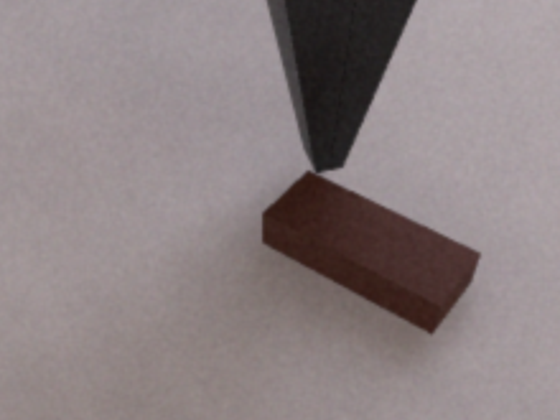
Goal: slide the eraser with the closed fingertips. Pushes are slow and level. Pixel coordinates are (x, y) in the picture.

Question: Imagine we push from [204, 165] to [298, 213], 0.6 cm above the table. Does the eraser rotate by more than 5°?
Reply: No.
